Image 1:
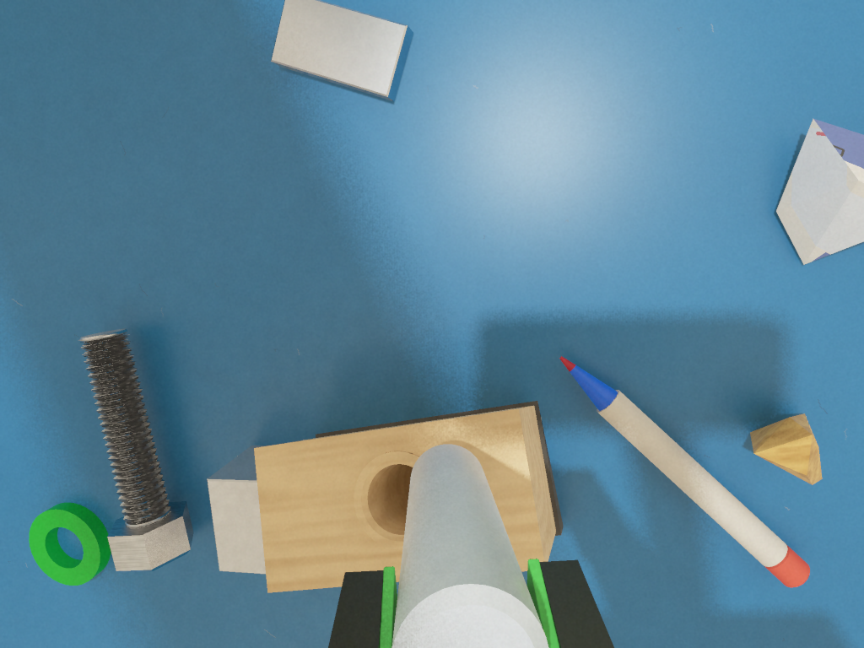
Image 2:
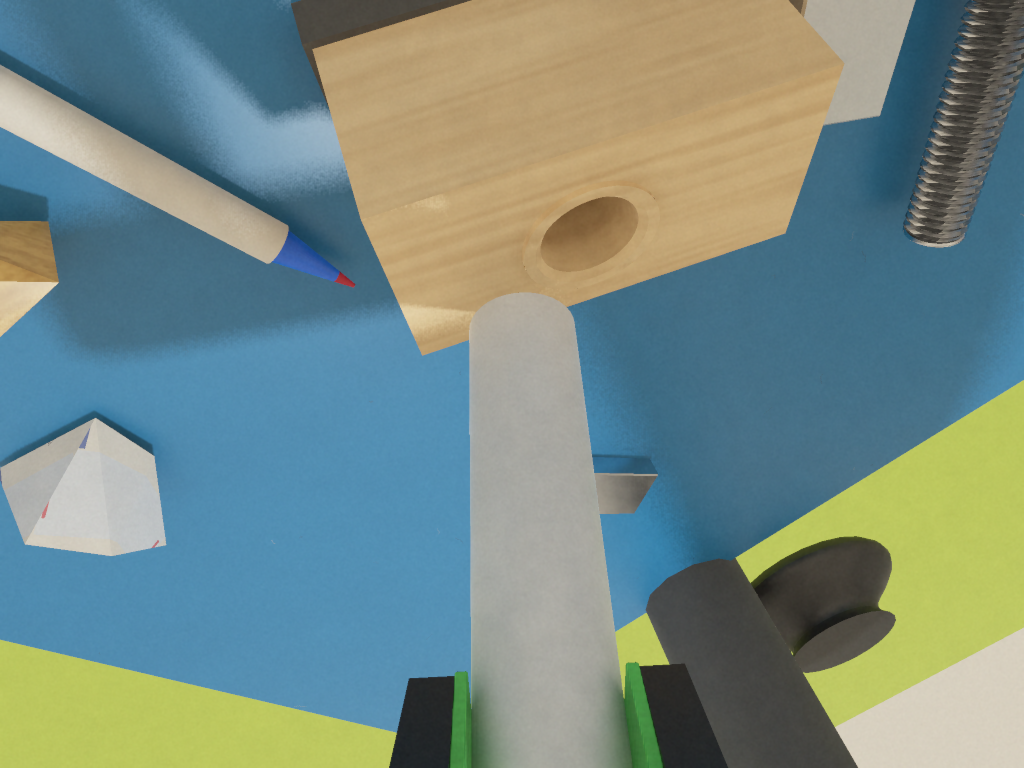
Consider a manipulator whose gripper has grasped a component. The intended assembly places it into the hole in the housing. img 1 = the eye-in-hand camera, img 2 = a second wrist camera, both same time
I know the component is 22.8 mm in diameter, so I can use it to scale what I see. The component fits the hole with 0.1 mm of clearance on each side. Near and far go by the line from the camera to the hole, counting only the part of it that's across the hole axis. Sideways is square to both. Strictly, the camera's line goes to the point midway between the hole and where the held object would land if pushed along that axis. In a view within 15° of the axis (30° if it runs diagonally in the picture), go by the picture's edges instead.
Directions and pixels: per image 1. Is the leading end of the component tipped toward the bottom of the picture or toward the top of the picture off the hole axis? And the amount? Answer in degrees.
Up, 14°
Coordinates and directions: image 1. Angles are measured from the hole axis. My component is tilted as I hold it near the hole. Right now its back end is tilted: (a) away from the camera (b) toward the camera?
b
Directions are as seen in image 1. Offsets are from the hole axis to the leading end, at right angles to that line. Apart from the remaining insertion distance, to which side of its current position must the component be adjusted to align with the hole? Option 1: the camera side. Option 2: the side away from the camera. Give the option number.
2
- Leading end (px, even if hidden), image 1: [447, 479]
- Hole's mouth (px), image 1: [398, 500]
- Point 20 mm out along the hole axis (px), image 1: [376, 511]
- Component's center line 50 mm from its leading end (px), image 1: [454, 539]
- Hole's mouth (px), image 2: [592, 241]
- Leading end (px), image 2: [521, 323]
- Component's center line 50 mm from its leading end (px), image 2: [536, 536]
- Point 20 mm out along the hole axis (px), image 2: [627, 312]
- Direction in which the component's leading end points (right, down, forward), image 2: [-0.05, -0.79, 0.61]
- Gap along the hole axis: 10.5 mm
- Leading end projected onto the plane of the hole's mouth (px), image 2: [506, 286]
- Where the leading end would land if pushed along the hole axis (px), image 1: [455, 475]
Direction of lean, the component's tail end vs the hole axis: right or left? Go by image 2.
Left
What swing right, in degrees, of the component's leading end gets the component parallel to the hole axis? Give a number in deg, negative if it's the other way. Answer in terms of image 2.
-12
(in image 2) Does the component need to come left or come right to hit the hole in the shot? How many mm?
Right, 21.3 mm
